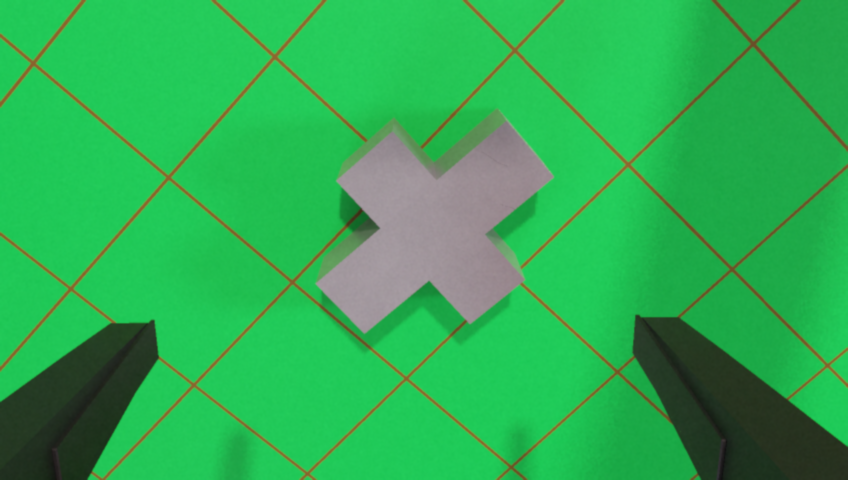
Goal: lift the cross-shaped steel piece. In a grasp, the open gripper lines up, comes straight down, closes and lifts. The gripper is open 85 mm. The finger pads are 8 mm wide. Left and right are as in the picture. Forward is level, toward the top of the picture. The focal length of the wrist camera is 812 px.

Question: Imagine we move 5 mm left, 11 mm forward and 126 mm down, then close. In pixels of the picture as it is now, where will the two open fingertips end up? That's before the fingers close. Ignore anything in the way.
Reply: (255, 143) and (518, 141)

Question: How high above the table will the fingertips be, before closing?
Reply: -7 mm

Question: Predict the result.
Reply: A finger hits the cross-shaped steel piece on the way in.

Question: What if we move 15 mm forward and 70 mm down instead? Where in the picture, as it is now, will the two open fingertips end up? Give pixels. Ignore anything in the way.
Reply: (232, 171) and (565, 168)

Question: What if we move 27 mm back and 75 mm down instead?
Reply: (247, 316) and (554, 313)

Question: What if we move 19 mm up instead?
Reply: (120, 389) and (664, 383)

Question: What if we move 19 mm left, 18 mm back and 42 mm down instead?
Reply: (135, 334) and (499, 329)

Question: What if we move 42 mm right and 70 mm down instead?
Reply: (396, 225) and (720, 222)

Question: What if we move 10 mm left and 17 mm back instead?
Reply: (110, 424) and (571, 418)

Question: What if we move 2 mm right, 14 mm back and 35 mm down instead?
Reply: (218, 330) and (596, 326)
